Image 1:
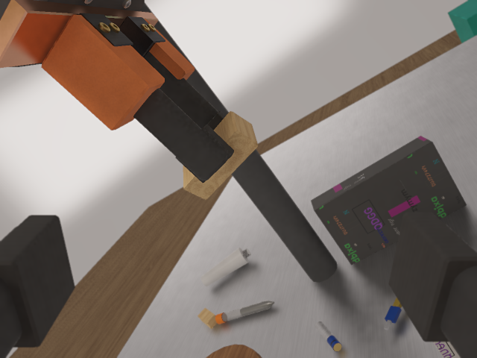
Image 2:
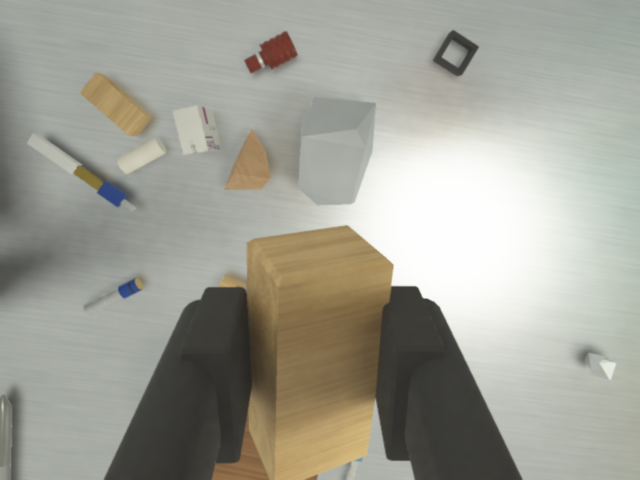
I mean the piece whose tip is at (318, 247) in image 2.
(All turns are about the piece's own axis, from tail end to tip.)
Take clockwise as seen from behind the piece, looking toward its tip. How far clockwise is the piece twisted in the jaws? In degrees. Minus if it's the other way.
24.3

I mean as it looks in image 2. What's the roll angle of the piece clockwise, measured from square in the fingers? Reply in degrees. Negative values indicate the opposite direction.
-24.3

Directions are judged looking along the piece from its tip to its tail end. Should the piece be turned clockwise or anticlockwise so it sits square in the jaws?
Clockwise

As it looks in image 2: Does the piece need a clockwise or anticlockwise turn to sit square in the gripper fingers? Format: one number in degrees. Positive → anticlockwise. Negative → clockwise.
-24.3
